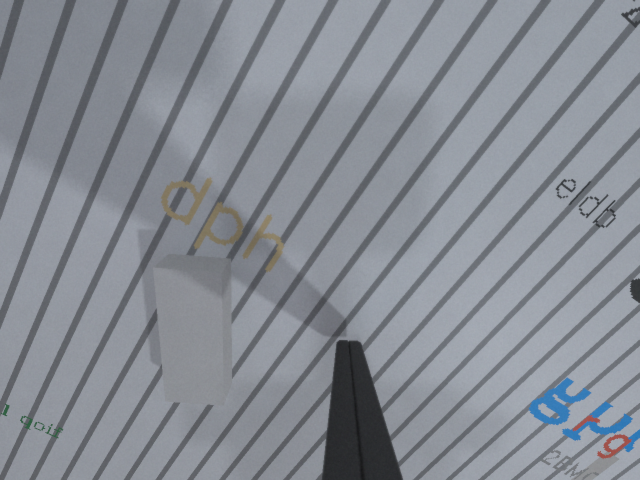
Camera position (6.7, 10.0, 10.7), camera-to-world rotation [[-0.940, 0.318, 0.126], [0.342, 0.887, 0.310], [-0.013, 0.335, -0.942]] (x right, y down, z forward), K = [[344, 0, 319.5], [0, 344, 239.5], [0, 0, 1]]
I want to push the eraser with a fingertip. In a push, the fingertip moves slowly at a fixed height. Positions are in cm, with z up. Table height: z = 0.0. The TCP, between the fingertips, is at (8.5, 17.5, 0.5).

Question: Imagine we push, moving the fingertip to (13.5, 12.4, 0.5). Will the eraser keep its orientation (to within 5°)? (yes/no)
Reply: no
